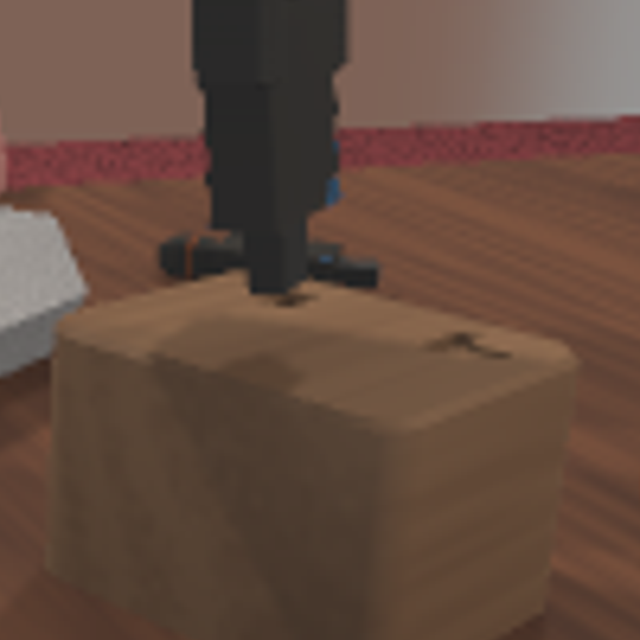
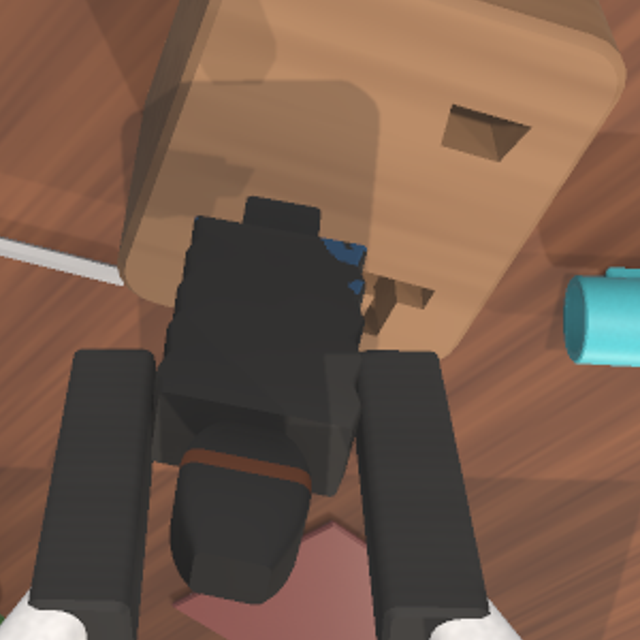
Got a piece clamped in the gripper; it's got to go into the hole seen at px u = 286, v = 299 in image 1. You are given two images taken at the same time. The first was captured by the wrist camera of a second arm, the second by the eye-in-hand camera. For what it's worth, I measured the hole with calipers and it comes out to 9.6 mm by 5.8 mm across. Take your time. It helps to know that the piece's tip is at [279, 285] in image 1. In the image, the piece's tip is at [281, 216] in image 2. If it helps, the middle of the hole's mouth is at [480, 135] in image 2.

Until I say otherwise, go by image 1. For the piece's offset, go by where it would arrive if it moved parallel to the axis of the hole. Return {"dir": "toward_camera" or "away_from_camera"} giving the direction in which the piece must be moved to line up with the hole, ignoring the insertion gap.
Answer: {"dir": "away_from_camera"}

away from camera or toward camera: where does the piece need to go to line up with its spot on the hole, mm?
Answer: away from camera, 23 mm

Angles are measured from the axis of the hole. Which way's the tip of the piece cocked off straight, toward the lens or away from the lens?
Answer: Away

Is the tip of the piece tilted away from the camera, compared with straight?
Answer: Yes

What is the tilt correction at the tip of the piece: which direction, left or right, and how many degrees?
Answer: Left, 7°

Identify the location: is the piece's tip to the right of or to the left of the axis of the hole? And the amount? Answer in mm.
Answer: 1 mm left

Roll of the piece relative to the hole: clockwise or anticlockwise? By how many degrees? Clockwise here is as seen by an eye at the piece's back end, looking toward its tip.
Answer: 11 deg anticlockwise
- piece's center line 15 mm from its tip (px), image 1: [274, 166]
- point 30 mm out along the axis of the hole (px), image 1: [304, 79]
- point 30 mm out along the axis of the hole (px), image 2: [521, 328]
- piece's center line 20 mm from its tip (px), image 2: [264, 332]
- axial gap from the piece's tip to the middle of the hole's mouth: 8 mm
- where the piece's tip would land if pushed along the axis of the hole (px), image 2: [281, 172]
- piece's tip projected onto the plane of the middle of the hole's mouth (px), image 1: [275, 346]

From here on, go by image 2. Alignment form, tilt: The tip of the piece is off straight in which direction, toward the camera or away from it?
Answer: The tip is off straight by 6° away from the camera.
